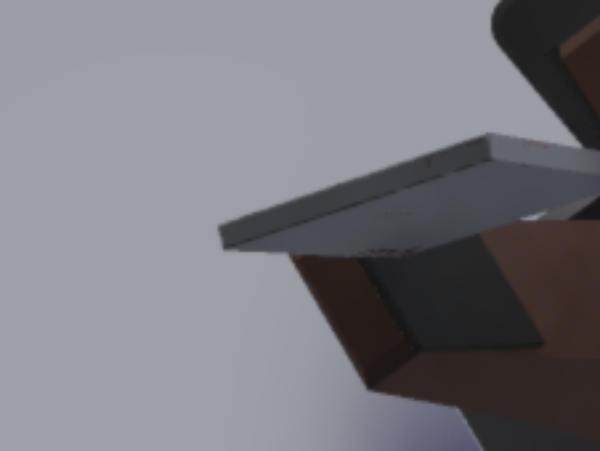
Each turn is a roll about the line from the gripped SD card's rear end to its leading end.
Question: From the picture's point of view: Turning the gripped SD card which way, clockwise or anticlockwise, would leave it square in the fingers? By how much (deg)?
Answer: Anticlockwise, 18°
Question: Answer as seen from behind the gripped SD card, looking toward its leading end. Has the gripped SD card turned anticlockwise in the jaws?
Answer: Yes
